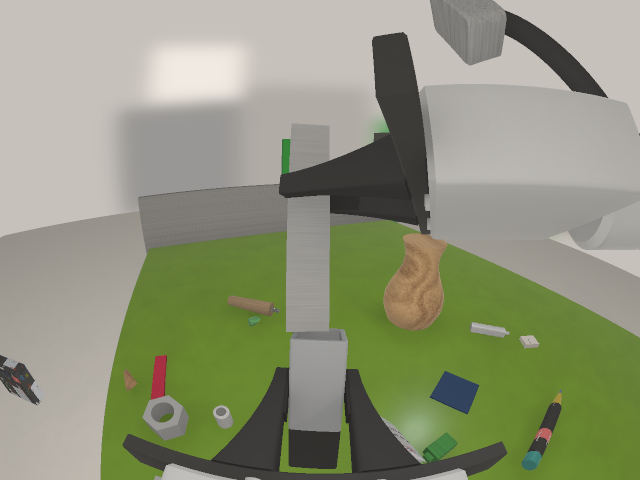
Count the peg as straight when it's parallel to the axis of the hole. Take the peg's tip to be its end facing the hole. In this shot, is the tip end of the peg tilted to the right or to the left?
It's tilted to the right.

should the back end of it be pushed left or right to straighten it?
right

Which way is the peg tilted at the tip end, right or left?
Right

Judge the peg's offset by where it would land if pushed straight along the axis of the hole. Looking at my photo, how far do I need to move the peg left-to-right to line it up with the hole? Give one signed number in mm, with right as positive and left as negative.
+5.5 mm

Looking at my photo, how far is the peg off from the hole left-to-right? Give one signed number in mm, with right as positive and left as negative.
-5.5 mm

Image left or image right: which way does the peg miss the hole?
Image left
